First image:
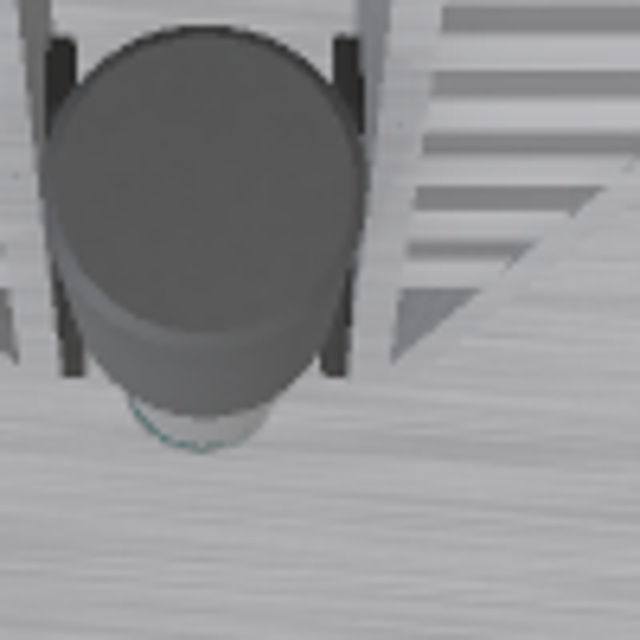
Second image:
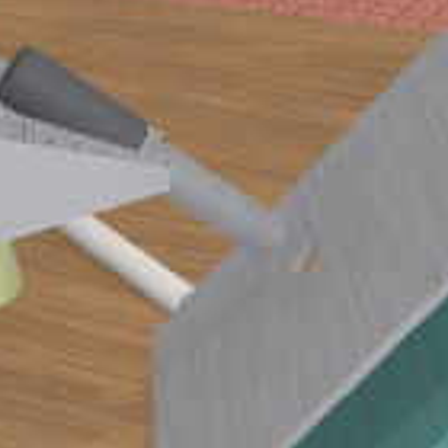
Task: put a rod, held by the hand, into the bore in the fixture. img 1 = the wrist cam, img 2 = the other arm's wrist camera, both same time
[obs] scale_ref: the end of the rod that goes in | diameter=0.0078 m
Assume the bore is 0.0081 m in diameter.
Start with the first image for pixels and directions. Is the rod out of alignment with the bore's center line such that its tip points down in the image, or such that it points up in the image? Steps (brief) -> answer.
Tip at [204, 369]
50 mm back along its center line: [204, 209]
If it were straight, that would be at [229, 330]
The difference has a component of 120.6 px up in the image
At about 29.29 px/mm, that's 120.6 / 29.29 = 4.1 mm
Its tail end leans asin(4.1 / 50) = 5° that way, so its tip points down in the image
Answer: Down
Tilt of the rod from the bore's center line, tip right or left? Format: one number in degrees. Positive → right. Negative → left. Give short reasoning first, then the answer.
Tip at [204, 369]
50 mm back along its center line: [204, 209]
If it were straight, that would be at [229, 330]
The difference has a component of 25.2 px left
At about 29.28 px/mm, that's 25.2 / 29.28 = 0.9 mm
Its tail end leans asin(0.9 / 50) = 1° that way, so its tip points right
Answer: 1
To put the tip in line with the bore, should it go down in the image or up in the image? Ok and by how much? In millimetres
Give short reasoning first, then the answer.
Tip at [204, 369], bore at [202, 373]
Gap along the axis ≈ 7.2 mm
Pushed straight in, it lands at [202, 372]
Its miss has a component of 0.5 px up in the image
Scale that way ≈ 18.95 px/mm
Offset = 0.5 / 18.95 = 0.0 mm
Answer: 0.0 mm
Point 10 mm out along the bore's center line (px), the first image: [205, 368]
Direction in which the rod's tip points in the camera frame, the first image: [0.00, 0.08, 1.00]
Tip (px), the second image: [273, 239]
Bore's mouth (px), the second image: [304, 262]
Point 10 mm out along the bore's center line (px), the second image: [261, 229]
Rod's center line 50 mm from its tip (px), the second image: [36, 87]
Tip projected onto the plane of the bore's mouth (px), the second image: [303, 262]
